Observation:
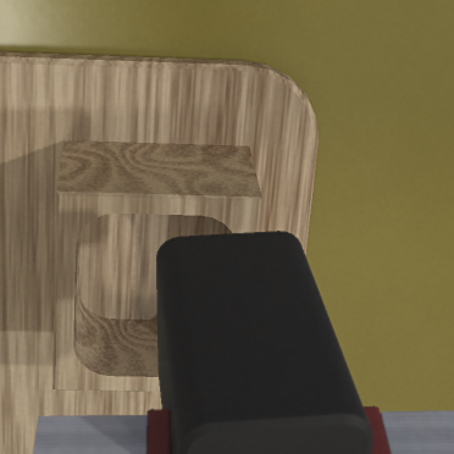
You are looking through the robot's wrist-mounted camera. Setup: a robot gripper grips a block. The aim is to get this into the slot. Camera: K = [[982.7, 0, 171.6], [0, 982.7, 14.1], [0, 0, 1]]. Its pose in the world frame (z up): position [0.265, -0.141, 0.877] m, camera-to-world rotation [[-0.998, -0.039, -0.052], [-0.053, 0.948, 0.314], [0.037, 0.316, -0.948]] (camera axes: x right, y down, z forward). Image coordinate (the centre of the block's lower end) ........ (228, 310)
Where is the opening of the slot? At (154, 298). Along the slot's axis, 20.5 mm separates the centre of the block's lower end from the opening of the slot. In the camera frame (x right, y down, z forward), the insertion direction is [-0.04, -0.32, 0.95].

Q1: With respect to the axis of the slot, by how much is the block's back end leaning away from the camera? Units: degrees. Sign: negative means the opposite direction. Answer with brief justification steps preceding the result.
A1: If it were straight, the block would be seen about 36° from end-on
It's seen about 36° from end-on
Its back end leans 36 - 36 = 0°
Answer: 0
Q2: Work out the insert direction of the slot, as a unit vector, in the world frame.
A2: [0.00, 0.00, -1.00]
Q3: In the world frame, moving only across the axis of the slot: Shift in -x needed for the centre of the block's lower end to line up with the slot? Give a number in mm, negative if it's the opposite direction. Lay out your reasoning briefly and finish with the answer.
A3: Move right ≈ -8.9 mm, along [-0.99, -0.13, 0.00]
Move away from the camera ≈ 11.6 mm, along [-0.13, 0.99, 0.00]
x: -8.9 × -0.99 + 11.6 × -0.13 = 7.3 mm
Answer: -7.3
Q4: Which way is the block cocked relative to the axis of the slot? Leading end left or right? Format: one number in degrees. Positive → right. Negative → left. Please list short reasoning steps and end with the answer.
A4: Leading end at (228, 310)
20 mm back along its center line: (257, 439)
If it were straight, that would be at (248, 439)
The difference has a component of 9.6 px right
At about 10.76 px/mm, that's 9.6 / 10.76 = 0.9 mm
Its back end leans asin(0.9 / 20) = 3° that way, so its leading end points left
Answer: -3
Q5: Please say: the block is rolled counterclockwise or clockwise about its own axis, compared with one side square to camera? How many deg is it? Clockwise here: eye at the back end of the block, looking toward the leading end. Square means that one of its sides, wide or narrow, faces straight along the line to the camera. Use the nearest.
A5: clockwise, 11°
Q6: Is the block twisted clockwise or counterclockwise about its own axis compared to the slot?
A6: counterclockwise
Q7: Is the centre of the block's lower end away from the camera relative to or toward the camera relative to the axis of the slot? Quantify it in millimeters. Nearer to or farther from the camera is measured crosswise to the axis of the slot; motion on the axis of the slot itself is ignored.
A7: toward, 11.6 mm
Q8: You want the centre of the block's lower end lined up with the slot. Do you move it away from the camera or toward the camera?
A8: away
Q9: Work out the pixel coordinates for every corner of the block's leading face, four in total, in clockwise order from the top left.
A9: (160, 239), (296, 231), (291, 376), (163, 385)
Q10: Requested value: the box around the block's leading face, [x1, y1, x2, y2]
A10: [160, 231, 296, 385]
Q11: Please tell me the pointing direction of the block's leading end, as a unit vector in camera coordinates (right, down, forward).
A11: [-0.08, -0.32, 0.94]
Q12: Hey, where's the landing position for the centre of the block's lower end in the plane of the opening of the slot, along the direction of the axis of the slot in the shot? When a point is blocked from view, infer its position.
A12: (214, 216)
